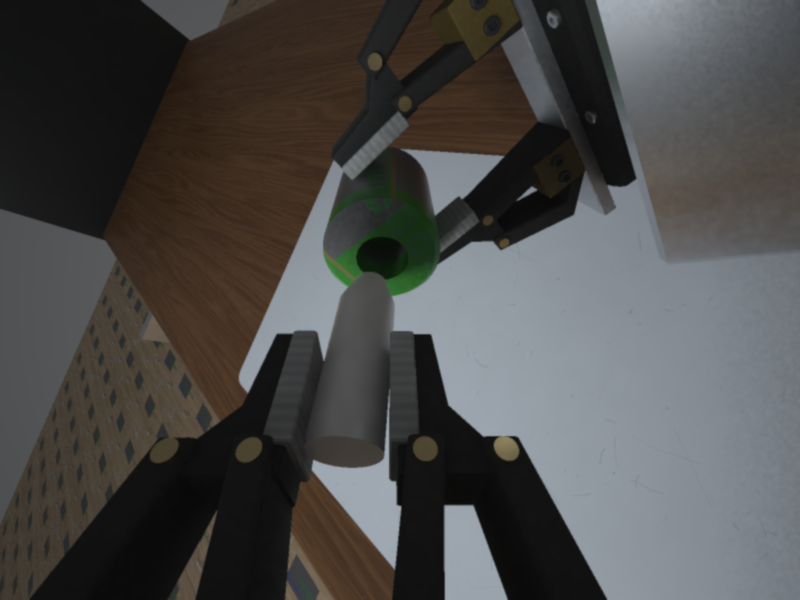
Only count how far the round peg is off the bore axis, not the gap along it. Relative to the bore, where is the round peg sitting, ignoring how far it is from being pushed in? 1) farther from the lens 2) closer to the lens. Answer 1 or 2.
1

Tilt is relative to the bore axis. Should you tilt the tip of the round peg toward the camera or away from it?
away

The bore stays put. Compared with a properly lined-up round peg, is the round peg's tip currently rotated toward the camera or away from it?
The tip is rotated 3° toward the camera.

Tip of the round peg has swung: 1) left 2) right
2

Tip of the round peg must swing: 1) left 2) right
1

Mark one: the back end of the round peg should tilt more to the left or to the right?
right

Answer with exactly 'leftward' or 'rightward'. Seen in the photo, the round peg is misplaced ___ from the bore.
leftward

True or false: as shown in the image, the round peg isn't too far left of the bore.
False

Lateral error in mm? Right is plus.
-3.6 mm
